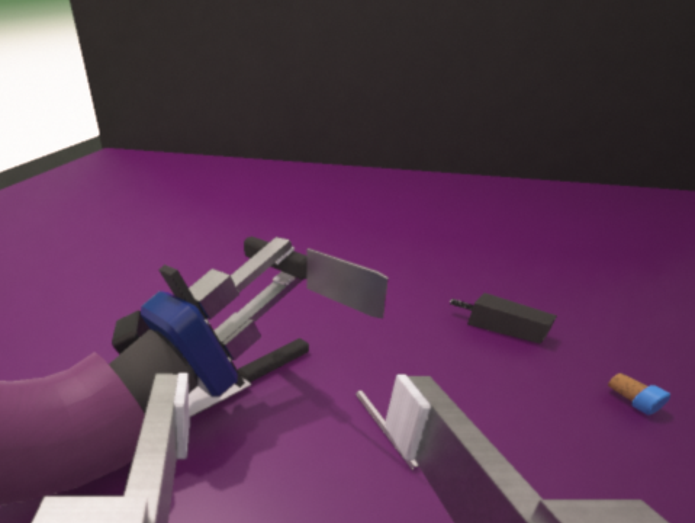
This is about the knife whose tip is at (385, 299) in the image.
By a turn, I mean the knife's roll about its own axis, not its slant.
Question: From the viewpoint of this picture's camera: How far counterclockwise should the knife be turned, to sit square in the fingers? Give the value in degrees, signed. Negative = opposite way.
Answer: 20
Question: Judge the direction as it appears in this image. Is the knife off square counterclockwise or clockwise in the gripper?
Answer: clockwise
